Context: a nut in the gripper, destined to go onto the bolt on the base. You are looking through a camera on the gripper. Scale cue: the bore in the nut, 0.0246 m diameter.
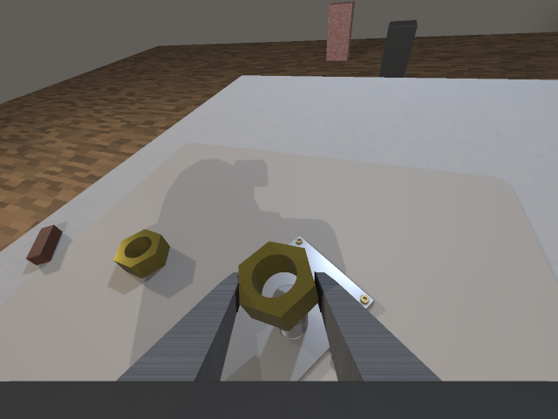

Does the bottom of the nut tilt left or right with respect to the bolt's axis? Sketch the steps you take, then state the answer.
Bottom at (282, 291)
20 mm back along its center line: (274, 274)
If it were straight, that would be at (279, 274)
The difference has a component of 4.9 px left
At about 1.91 px/mm, that's 4.9 / 1.91 = 2.6 mm
Its tail end leans asin(2.6 / 20) = 7° that way, so its bottom points right
Answer: right

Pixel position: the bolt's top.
(288, 301)

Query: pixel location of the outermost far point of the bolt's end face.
(286, 285)

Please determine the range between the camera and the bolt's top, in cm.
15.6 cm

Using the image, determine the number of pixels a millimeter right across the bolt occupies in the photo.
1.6

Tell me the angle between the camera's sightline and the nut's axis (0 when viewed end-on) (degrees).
27°

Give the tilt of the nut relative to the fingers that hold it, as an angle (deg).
56°

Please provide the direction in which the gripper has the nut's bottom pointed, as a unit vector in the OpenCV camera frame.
[0.22, 0.68, 0.70]

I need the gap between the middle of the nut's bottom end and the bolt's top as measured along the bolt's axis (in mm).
14.2 mm

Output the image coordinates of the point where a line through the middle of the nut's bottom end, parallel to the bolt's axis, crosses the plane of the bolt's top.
(284, 301)

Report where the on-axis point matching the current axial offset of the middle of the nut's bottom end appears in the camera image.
(287, 291)

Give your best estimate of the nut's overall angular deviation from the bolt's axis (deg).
7°
